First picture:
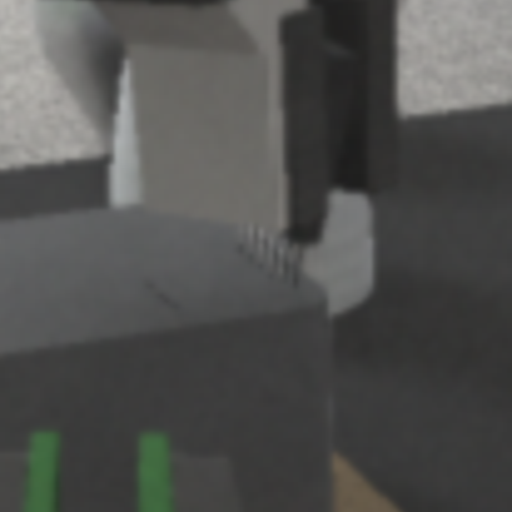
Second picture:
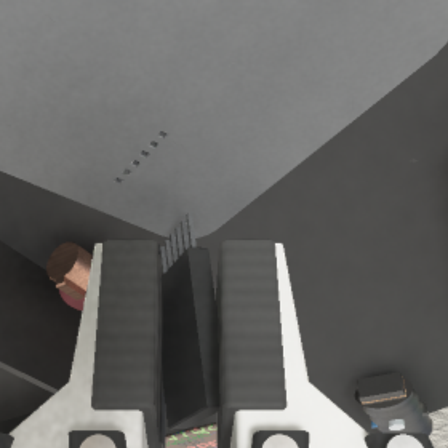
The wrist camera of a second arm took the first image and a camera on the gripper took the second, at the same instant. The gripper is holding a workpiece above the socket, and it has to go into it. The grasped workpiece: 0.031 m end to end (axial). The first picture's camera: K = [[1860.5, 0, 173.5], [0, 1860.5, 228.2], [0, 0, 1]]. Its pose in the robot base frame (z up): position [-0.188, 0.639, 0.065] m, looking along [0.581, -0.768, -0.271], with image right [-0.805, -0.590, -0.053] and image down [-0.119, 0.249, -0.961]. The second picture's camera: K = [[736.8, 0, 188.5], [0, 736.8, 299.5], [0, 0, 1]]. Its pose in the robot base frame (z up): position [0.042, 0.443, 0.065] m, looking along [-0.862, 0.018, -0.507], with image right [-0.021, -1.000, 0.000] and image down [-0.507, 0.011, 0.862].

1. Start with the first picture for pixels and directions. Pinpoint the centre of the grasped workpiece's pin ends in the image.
[264, 270]
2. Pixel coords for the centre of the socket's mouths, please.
[159, 292]
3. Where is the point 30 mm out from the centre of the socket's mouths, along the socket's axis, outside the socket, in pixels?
[146, 71]
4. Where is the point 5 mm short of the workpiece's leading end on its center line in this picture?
[271, 234]
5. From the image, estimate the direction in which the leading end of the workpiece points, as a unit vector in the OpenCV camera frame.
[-0.17, 0.94, 0.29]
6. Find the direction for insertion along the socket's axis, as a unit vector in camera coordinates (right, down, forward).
[0.05, 0.96, 0.27]
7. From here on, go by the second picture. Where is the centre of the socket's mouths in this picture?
[140, 158]
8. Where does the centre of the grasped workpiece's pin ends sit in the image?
[174, 231]
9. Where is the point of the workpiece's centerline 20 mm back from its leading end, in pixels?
[188, 347]
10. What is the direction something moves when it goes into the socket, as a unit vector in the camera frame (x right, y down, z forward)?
[0.00, -0.86, 0.51]
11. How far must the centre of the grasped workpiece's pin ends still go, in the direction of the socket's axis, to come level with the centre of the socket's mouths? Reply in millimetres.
3.6 mm
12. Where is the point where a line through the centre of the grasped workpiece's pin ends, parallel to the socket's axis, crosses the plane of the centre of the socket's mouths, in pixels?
[175, 213]
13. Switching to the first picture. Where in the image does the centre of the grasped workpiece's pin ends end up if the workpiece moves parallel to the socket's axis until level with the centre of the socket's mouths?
[265, 297]
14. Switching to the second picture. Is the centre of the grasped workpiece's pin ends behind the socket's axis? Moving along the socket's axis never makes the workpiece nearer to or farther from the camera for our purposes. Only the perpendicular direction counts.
Yes
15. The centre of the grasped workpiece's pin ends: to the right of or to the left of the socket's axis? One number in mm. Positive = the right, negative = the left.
+5.8
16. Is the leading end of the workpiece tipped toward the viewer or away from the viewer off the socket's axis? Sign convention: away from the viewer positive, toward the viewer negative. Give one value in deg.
-11
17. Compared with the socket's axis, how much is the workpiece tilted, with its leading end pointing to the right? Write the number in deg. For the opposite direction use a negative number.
-7
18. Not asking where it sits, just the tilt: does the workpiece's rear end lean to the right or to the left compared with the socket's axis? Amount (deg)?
7° right
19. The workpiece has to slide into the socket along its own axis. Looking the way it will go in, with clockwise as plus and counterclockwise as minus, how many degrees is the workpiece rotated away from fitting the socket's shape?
-14°
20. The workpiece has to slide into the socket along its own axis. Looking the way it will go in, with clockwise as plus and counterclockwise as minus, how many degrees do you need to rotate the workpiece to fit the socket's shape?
+14°
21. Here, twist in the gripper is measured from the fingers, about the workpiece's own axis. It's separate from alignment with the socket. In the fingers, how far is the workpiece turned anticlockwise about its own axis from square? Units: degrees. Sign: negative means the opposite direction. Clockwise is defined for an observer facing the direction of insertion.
-22
